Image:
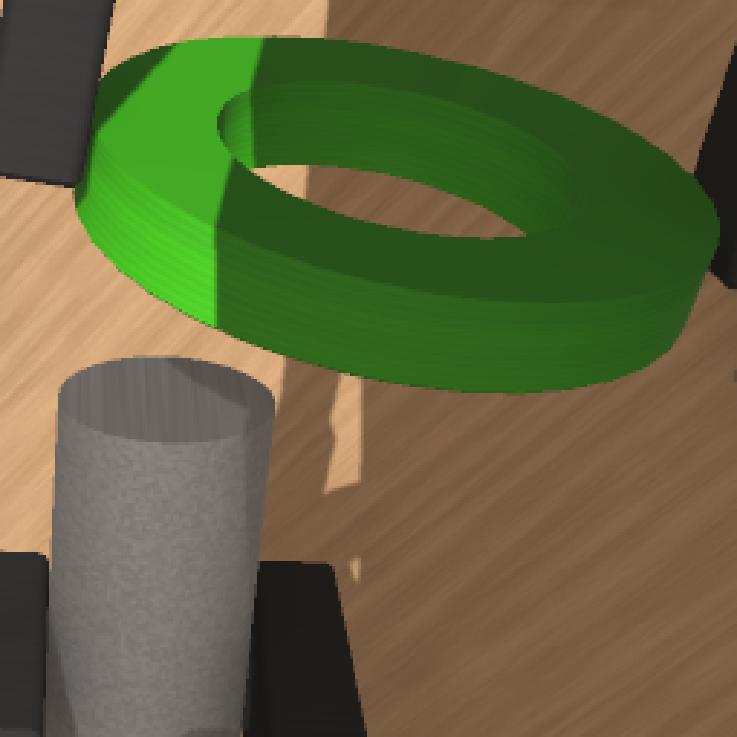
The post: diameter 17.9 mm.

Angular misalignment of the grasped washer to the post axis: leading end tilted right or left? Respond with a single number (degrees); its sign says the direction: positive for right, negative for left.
-8
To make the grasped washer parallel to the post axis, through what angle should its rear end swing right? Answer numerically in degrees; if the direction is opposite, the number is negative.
-8
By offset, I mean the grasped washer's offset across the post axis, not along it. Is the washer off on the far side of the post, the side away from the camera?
No
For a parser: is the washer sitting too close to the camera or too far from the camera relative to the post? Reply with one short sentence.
It is too close to the camera.
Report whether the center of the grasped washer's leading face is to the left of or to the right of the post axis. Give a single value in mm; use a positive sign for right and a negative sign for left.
15.0
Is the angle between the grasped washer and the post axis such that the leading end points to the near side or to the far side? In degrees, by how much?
Far side, 4°
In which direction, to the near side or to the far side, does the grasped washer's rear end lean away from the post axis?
Near side
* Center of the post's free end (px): (166, 398)
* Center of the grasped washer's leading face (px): (374, 241)
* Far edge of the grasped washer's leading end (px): (378, 130)
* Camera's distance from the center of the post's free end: 17.7 cm
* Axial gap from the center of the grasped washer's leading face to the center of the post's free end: 15.6 mm
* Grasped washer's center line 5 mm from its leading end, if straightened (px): (382, 176)
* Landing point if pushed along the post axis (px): (350, 429)
